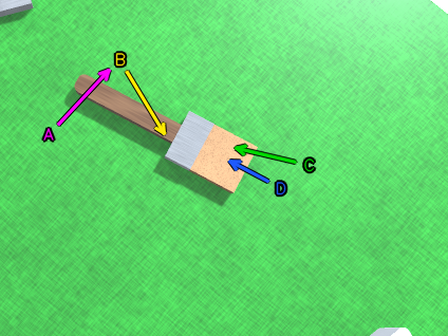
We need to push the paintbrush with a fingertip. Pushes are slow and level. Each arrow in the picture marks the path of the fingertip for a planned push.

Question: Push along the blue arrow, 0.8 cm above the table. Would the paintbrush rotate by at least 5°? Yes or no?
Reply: No
